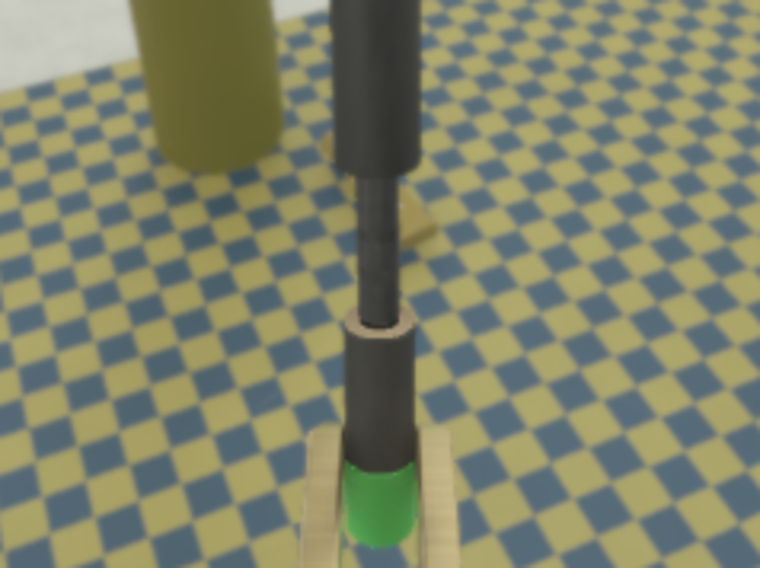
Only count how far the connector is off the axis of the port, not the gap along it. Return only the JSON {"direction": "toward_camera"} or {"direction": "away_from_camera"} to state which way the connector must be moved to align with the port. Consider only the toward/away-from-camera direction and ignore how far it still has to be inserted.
{"direction": "away_from_camera"}
